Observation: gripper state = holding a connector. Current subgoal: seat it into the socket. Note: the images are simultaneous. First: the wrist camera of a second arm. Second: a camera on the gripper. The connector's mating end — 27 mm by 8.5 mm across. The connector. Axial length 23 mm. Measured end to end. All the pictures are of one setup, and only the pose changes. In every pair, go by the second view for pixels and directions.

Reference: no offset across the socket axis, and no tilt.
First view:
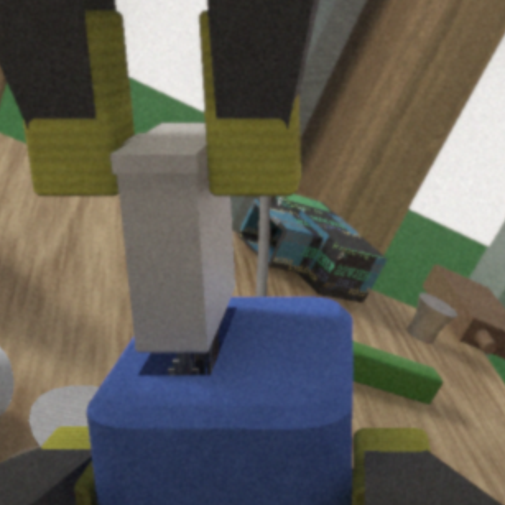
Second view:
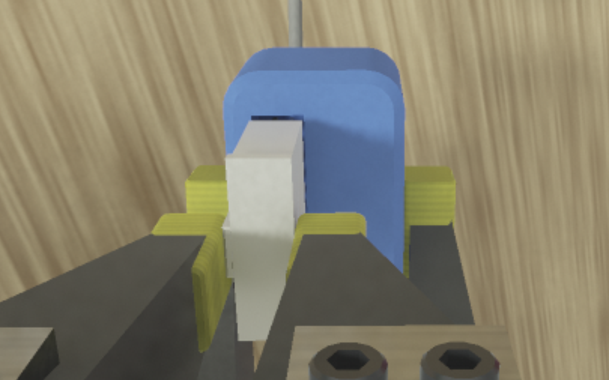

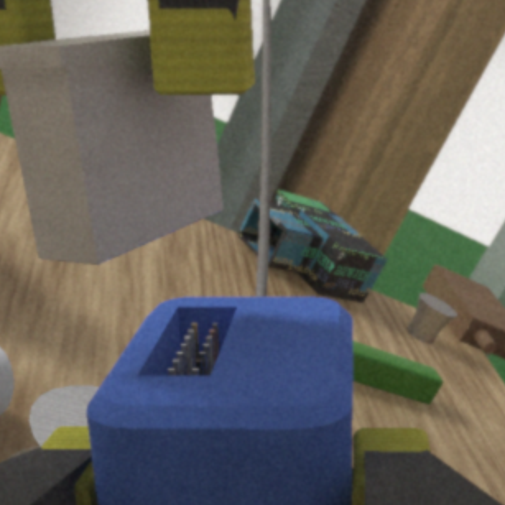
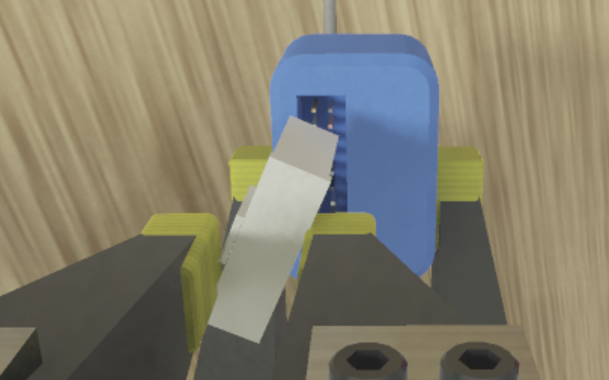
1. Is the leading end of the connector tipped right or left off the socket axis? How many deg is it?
Right, 2°
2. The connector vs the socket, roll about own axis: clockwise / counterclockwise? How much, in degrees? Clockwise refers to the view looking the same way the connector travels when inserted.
Clockwise, 24°
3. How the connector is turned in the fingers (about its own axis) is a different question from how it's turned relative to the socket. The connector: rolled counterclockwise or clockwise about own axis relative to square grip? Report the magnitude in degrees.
Clockwise, 24°
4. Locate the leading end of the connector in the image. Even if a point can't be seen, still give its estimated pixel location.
(284, 195)
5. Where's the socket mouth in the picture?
(323, 168)
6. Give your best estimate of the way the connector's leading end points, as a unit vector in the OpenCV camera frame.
[0.03, -0.40, 0.92]

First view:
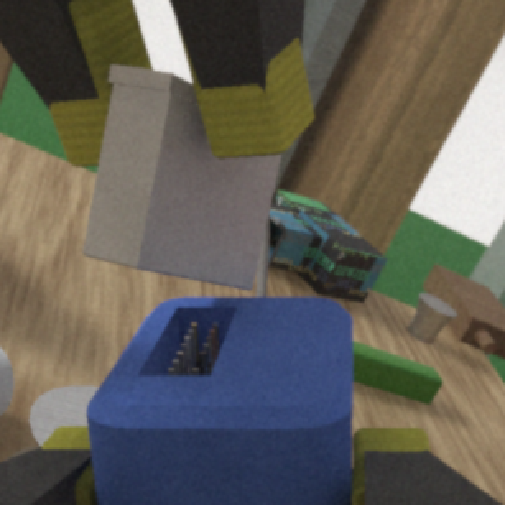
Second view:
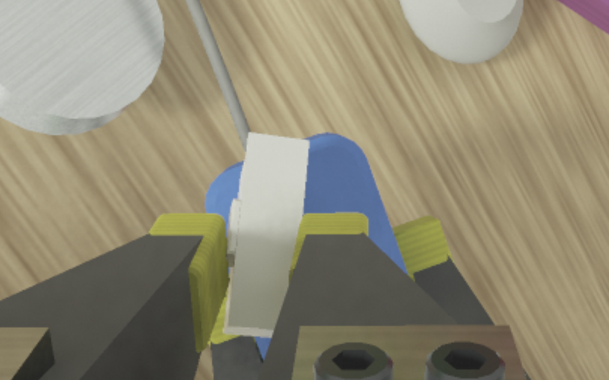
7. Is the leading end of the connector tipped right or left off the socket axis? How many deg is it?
Left, 7°
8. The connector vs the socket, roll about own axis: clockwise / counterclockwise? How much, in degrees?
Clockwise, 27°
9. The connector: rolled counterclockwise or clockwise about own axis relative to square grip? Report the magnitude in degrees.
Clockwise, 4°
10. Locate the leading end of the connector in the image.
(256, 256)
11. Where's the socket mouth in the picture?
(284, 273)
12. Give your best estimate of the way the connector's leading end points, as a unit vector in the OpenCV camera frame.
[-0.22, 0.21, 0.95]
